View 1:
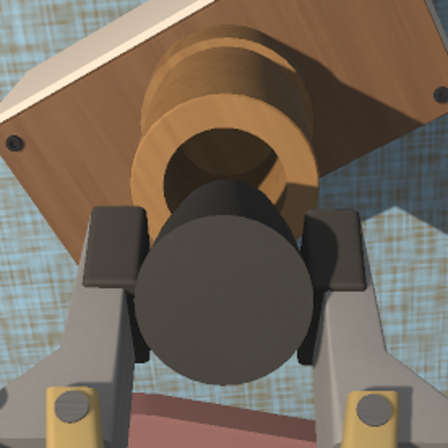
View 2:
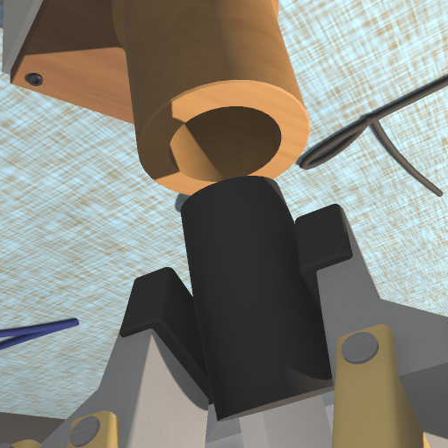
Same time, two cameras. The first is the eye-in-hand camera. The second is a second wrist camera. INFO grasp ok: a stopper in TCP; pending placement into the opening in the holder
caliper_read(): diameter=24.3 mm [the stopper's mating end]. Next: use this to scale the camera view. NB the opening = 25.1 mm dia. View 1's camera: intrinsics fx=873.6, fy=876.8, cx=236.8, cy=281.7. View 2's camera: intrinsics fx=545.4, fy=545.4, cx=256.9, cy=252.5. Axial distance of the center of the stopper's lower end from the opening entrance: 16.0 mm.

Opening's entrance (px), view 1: (225, 187)
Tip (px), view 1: (227, 234)
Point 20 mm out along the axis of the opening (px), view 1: (223, 227)
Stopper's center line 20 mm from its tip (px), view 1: (225, 263)
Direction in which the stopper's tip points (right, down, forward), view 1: [0.00, -0.29, 0.96]
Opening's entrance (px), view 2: (226, 147)
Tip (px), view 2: (230, 201)
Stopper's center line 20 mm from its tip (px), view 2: (256, 293)
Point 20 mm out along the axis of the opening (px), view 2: (242, 223)
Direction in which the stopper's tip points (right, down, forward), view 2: [-0.26, -0.91, 0.31]
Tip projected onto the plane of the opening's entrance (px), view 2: (217, 141)
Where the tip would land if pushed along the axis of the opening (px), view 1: (228, 201)
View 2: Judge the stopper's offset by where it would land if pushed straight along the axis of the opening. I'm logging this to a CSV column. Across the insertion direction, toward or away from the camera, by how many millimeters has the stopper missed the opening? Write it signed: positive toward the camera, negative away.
2.7
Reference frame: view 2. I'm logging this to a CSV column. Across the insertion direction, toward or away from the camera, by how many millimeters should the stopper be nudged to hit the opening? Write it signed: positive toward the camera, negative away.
-2.7
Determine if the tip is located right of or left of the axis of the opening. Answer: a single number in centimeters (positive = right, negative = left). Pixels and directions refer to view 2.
-0.15
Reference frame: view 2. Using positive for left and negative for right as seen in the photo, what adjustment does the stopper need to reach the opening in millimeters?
-1.5 mm
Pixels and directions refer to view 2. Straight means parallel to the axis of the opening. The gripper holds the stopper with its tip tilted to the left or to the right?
The tip is tilted to the left.
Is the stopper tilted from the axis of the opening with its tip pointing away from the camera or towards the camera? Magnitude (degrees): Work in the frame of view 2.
10 deg towards
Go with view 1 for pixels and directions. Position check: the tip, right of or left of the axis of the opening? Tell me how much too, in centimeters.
0.07 cm right
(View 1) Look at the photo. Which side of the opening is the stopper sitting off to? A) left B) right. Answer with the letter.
B
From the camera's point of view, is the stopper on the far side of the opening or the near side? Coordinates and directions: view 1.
The far side
